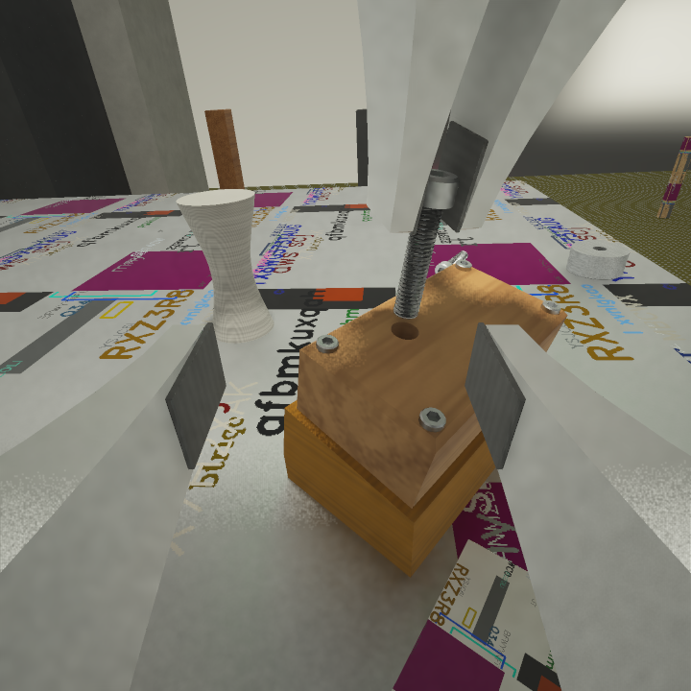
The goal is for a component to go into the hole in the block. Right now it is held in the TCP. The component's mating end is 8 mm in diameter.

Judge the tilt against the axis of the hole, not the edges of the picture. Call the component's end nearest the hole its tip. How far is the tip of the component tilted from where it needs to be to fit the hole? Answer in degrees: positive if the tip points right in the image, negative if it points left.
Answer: +2°
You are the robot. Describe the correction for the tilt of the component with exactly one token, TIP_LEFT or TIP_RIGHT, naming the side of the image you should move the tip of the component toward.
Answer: TIP_LEFT
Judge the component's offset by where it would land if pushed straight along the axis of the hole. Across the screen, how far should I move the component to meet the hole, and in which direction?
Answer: 1 mm to the right
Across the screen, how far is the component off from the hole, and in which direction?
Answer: 1 mm to the left
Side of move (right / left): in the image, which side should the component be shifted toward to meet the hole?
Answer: Right
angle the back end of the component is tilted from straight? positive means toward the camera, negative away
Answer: -5°
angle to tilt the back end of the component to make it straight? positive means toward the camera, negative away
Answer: +5°
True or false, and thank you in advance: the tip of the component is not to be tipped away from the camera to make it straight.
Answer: False
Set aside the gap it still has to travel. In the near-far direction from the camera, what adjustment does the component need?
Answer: Move it nearer the camera.
